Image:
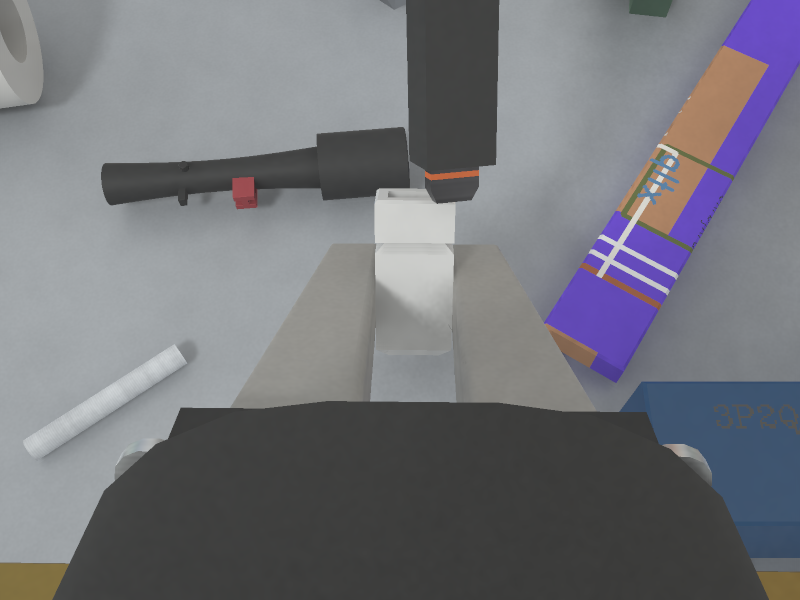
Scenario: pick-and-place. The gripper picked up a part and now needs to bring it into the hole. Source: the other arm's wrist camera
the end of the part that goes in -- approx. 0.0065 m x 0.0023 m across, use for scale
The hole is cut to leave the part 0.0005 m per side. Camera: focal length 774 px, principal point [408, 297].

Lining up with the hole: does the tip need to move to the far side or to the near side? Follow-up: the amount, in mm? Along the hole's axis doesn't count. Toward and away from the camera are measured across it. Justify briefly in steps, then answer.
Tip at [451, 200], hole at [415, 194]
Gap along the axis ≈ 0.9 mm
Pushed straight in, it lands at [451, 207]
Its miss has a component of 12.4 px to the near side
Scale that way ≈ 2.07 px/mm
Offset = 12.4 / 2.07 = 6.0 mm
Final answer: 6.0 mm to the far side
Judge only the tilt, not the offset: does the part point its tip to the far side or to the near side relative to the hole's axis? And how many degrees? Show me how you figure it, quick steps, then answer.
Tip at [451, 200]
20 mm back along its center line: [451, 38]
If it were straight, that would be at [456, 38]
The difference has a component of 0.5 px to the far side
At about 0.73 px/mm, that's 0.5 / 0.73 = 0.7 mm
Its tail end leans asin(0.7 / 20) = 2° that way, so its tip points to the near side
Final answer: 2 degrees to the near side
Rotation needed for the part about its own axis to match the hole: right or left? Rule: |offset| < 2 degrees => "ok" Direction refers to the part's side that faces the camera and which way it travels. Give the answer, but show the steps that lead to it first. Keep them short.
Across its tip, its midline runs from [434, 202] to [469, 198]
Matched to the hole, that would run from [433, 200] to [470, 200]
So it's rolled about 19° right
Final answer: left
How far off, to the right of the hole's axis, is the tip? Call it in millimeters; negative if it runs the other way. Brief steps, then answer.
Tip at [451, 200], hole at [415, 194]
Gap along the axis ≈ 0.9 mm
Pushed straight in, it lands at [451, 207]
Its miss has a component of 37.0 px right
Scale that way ≈ 7.46 px/mm
Offset = 37.0 / 7.46 = 5.0 mm
Final answer: 5.0
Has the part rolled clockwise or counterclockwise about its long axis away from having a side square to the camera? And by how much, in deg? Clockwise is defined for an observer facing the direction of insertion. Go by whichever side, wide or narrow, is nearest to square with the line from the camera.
21 degrees counterclockwise
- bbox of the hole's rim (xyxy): [387, 191, 442, 197]
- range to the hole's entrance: 10.8 cm
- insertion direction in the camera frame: [-0.01, 0.92, 0.39]
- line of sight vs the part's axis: 76 degrees
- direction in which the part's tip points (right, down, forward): [0.02, 0.93, 0.36]
